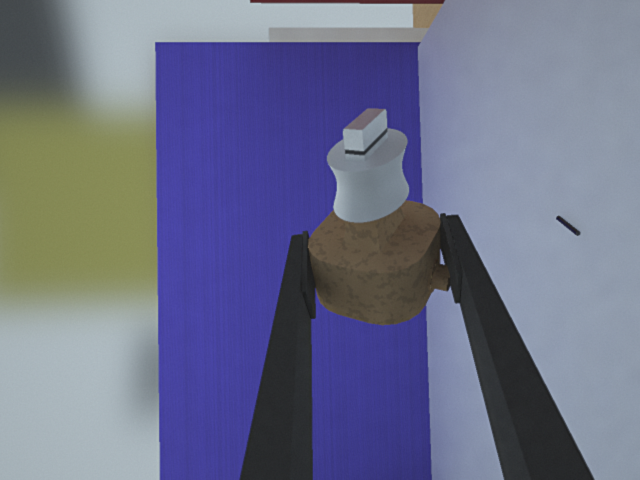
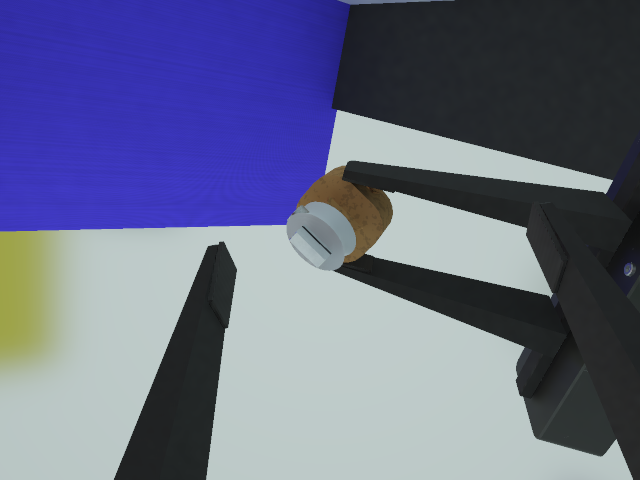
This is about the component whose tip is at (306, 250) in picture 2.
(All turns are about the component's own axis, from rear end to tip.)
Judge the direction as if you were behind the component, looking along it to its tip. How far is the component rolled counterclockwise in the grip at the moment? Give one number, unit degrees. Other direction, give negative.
27
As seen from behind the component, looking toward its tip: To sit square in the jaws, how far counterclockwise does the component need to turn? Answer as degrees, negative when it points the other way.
-27
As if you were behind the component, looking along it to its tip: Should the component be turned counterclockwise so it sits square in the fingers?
No
